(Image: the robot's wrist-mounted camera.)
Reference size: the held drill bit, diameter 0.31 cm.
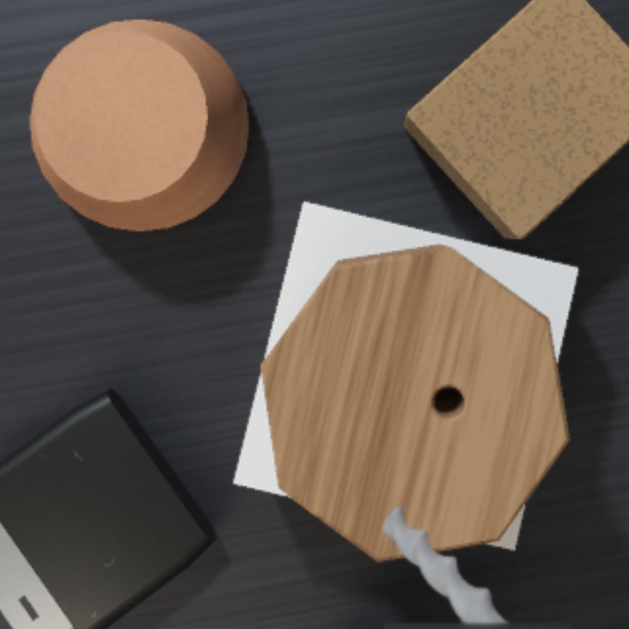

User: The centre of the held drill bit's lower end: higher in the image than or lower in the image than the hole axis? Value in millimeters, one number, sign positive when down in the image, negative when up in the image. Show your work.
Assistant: Leading end at (393, 520), hole at (449, 402)
Gap along the axis ≈ 28.4 mm
Pushed straight in, it lands at (388, 456)
Its miss has a component of 52.9 px down in the image
Scale that way ≈ 7.9 px/mm
Offset = 52.9 / 7.9 = 6.7 mm
=> +6.7

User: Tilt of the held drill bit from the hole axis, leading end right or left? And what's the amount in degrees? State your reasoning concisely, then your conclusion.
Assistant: Leading end at (393, 520)
20 mm back along its center line: (463, 591)
If it were straight, that would be at (398, 592)
The difference has a component of 64.7 px right
At about 12.33 px/mm, that's 64.7 / 12.33 = 5.2 mm
Its rear end leans asin(5.2 / 20) = 15° that way, so its leading end points left
=> 15° left
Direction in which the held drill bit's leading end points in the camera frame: [-0.29, 0.05, 0.96]
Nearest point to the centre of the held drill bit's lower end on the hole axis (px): (471, 451)
